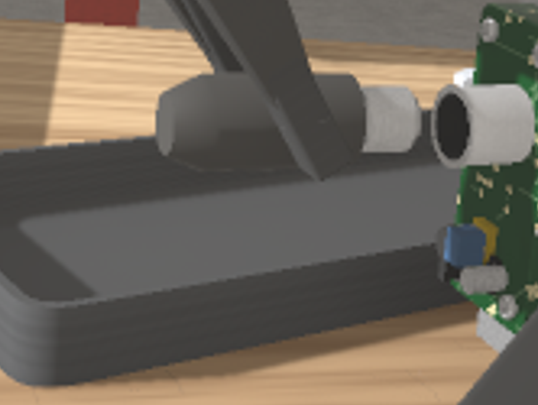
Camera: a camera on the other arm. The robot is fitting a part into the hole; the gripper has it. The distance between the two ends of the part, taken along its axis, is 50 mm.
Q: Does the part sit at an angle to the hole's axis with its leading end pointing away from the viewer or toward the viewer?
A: Toward

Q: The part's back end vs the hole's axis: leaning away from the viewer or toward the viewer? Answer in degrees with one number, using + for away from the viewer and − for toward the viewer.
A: 3.6

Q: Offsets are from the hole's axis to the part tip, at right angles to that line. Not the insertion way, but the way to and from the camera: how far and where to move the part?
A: 2.8 mm closer to the camera

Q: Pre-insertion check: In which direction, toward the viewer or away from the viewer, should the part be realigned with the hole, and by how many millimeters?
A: Toward the viewer, 2.8 mm

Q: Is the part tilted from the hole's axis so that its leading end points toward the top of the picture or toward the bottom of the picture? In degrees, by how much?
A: 1.4° down
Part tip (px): (412, 118)
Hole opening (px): (452, 126)
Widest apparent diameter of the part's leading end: 46 px
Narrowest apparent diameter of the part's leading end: 19 px
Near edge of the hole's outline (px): (469, 125)
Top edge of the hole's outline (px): (450, 92)
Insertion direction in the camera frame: [0.82, -0.02, 0.58]
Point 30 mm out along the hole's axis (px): (317, 133)
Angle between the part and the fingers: 57.8°
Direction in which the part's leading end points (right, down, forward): [0.85, 0.00, 0.52]
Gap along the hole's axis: 7.7 mm
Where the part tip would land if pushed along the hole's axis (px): (444, 116)
